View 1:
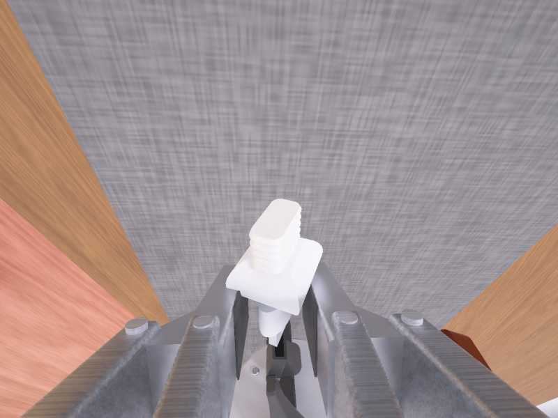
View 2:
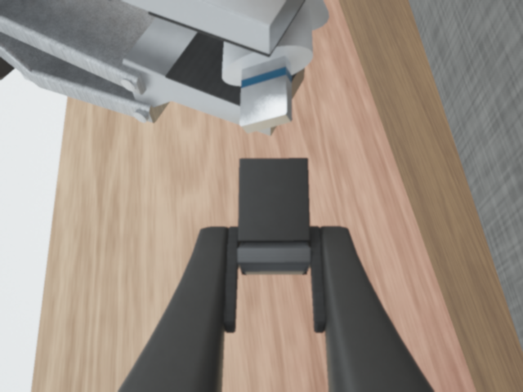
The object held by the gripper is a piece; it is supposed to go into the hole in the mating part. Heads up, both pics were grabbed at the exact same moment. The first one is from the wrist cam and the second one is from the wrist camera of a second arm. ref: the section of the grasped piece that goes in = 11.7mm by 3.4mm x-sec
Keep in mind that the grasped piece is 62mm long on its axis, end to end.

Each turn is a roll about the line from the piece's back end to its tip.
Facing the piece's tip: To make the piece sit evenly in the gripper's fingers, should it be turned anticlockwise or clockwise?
Clockwise
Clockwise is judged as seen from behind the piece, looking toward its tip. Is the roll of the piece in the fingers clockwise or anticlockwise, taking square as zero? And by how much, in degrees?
24° clockwise
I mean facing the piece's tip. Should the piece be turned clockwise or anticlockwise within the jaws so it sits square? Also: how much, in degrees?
24° clockwise
